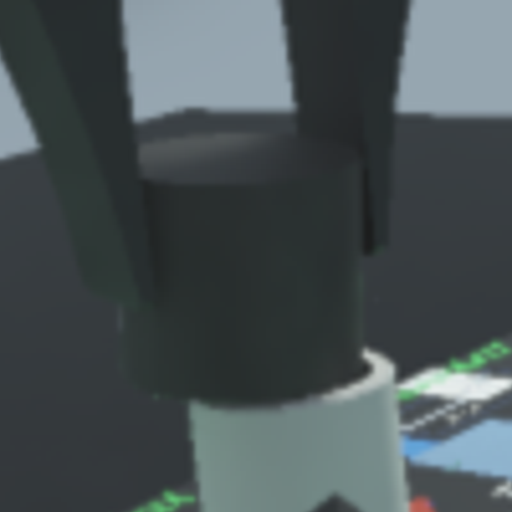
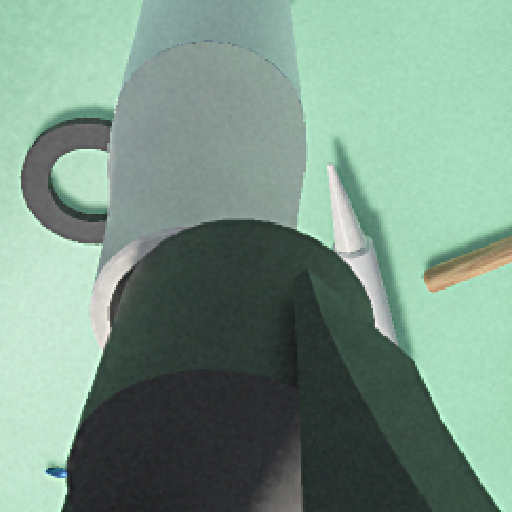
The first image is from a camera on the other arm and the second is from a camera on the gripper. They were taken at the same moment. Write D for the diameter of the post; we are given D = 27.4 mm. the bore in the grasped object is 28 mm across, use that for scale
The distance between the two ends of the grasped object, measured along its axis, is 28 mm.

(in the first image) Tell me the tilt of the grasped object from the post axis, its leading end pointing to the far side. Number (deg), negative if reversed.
+2

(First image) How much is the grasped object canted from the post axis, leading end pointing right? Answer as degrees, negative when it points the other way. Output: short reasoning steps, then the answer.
Leading end at (242, 366)
20 mm back along its center line: (237, 219)
If it were straight, that would be at (224, 219)
The difference has a component of 12.9 px right
At about 7.67 px/mm, that's 12.9 / 7.67 = 1.7 mm
Its rear end leans asin(1.7 / 20) = 5° that way, so its leading end points left
Answer: -5

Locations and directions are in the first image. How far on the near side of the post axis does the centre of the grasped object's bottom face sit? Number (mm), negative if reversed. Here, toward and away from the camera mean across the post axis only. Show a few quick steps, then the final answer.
The first image: leading end at (242, 366), post at (290, 376)
The second image: leading end at (246, 327), post at (196, 319)
Let g be the gap along the axis, d the offset away from the first image's camera, and s the offset to the right in the first image
s ≈ -6.0 mm
In the first image it looks 2.1 mm out along the axis: 0.96 g + 0.27 d = 2.1
In the second image it looks 0.6 mm out along the axis: 0.6 g + 0.74 d + 0.3 s = 0.6
Solving: g = 1.7 mm, d = 1.9 mm
Answer: -1.9

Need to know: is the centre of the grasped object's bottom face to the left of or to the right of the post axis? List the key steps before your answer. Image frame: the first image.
Leading end at (242, 366), post at (290, 376)
Gap along the axis ≈ 1.6 mm
Pushed straight on, it lands at (244, 377)
Its miss has a component of 45.6 px left
Scale that way ≈ 7.57 px/mm
Offset = 45.6 / 7.57 = 6.0 mm
Answer: Left
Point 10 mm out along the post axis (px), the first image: (281, 302)
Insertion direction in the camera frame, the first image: [0.11, 0.97, 0.20]
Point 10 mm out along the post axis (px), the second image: (193, 370)
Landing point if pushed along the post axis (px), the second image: (246, 319)

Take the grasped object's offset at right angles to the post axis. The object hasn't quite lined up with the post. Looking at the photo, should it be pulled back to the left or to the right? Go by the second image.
It should be pulled back to the left.

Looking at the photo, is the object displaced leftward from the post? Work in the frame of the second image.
No
